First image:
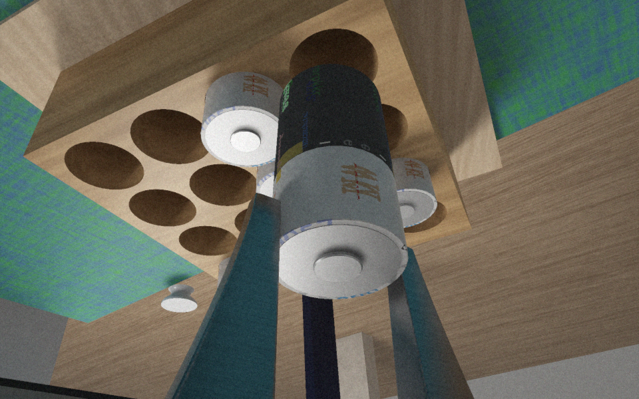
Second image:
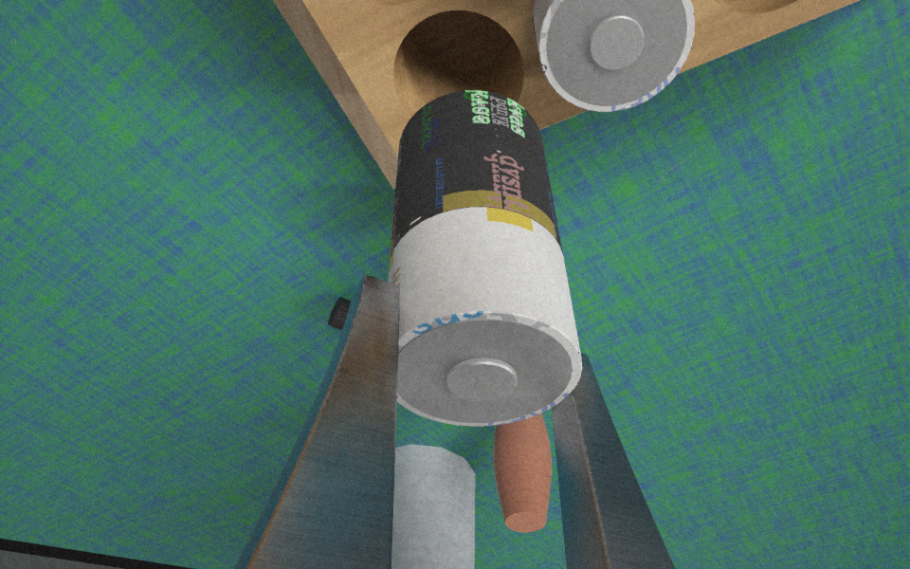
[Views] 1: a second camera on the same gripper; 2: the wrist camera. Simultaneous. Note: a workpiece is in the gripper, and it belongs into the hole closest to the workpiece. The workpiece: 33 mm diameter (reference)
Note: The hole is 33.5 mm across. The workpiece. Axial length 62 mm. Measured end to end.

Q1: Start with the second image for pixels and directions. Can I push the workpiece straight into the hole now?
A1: No. Tilt the workpiece's back end 3° left and 6° toward the camera, pivoting on its leading end. Shift the workpiece 4 mm left and 6 mm toward the camera. Then push it straight in.
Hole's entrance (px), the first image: (334, 68)
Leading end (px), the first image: (330, 108)
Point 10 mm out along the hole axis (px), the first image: (336, 86)
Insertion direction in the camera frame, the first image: [-0.06, -0.80, 0.59]
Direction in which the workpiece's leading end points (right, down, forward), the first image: [-0.01, -0.74, 0.67]
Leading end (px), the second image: (470, 153)
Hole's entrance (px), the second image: (458, 77)
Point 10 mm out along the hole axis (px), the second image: (457, 94)
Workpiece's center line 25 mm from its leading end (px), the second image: (474, 228)
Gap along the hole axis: 28 mm
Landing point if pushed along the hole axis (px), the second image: (472, 99)
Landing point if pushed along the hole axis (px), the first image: (324, 55)
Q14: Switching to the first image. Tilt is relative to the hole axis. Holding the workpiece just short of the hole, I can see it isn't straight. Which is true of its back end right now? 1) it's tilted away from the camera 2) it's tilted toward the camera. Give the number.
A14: 2
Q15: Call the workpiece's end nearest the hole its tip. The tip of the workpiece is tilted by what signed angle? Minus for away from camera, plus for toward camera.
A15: -6°
